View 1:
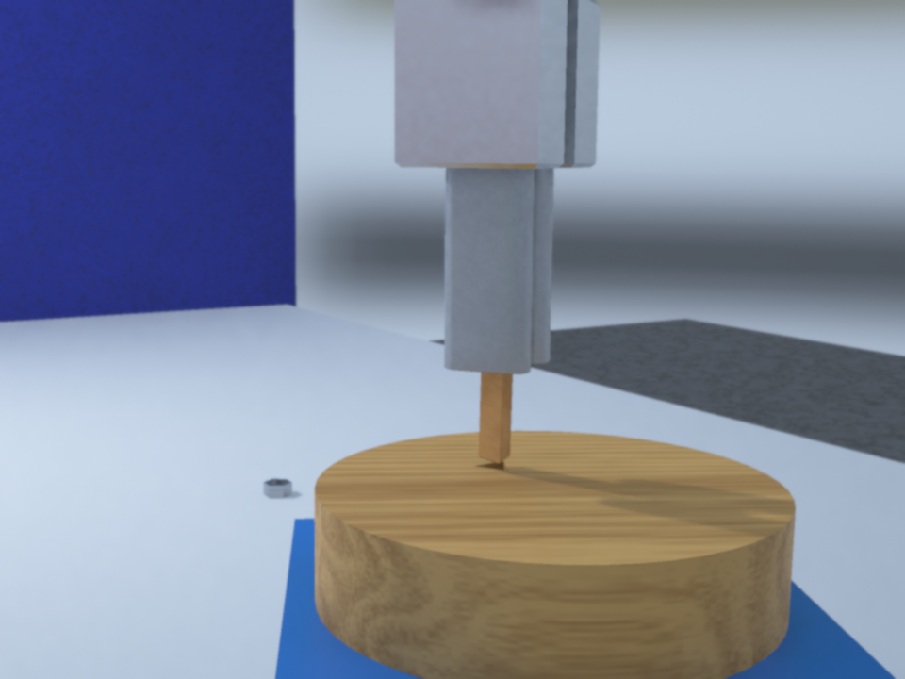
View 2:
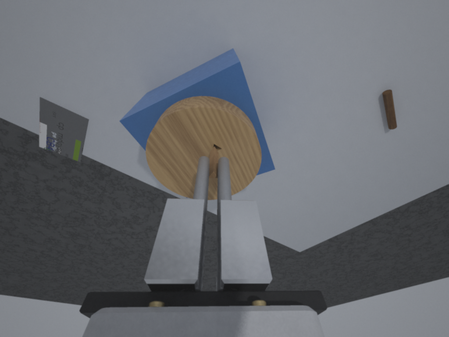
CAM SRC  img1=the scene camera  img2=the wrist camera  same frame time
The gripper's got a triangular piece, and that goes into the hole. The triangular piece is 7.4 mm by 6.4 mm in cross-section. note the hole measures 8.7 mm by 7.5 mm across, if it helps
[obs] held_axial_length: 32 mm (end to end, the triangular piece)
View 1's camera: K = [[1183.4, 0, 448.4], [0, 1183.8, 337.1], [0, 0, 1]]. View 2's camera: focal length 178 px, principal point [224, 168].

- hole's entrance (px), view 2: [216, 148]
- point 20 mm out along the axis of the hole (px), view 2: [216, 162]
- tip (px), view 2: [214, 150]

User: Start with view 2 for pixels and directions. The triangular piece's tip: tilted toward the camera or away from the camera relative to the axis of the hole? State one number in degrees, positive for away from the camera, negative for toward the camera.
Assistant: -1
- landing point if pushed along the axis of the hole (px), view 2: [214, 149]
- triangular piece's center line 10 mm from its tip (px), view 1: [497, 417]
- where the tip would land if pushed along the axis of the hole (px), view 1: [495, 467]
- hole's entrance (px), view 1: [495, 465]
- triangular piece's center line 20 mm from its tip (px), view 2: [213, 165]

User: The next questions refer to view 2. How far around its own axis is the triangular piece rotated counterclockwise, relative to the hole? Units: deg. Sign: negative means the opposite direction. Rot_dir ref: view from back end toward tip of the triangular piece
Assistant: -27
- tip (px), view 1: [495, 459]
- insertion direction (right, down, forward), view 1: [-0.01, 0.99, 0.15]
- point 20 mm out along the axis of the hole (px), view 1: [496, 380]

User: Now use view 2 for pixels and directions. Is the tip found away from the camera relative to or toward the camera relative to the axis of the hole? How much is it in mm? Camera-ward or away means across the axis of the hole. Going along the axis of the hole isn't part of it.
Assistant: away, 0.7 mm

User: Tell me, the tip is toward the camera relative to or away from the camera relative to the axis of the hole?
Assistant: away
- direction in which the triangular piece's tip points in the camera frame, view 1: [-0.02, 0.99, 0.16]

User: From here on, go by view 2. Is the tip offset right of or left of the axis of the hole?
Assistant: left

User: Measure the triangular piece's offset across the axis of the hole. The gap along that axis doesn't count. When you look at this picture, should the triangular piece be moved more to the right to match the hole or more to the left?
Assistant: right
